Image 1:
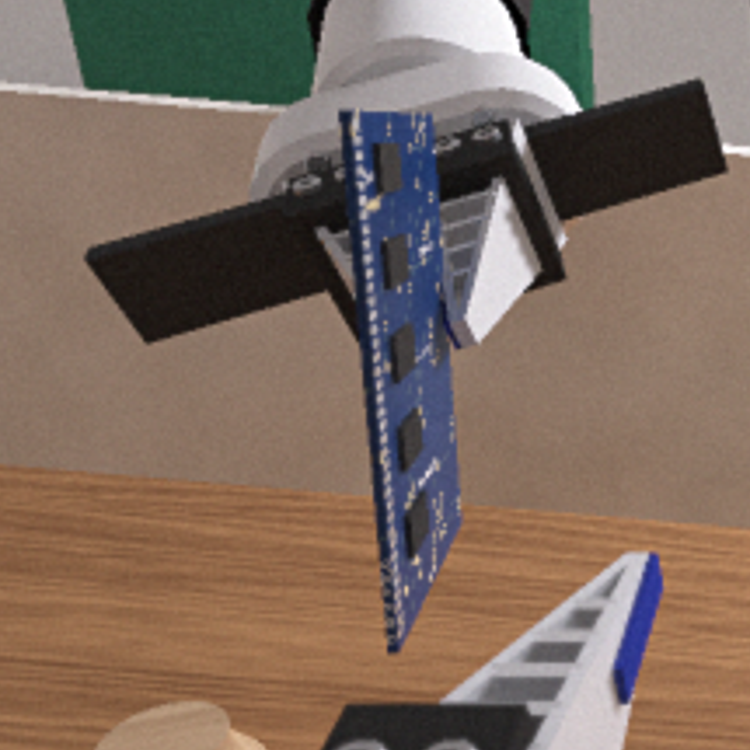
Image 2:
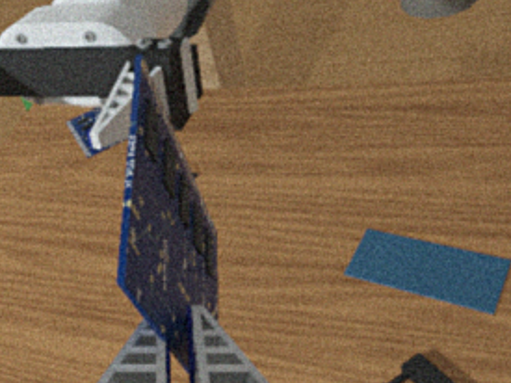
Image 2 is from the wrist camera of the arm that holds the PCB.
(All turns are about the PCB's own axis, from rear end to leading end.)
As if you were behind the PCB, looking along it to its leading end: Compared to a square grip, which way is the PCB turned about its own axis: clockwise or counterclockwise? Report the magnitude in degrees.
Counterclockwise, 17°
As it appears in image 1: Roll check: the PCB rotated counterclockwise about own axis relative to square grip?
No
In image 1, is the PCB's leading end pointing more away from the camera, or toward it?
Toward
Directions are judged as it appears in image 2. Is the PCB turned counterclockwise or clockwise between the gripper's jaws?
Counterclockwise
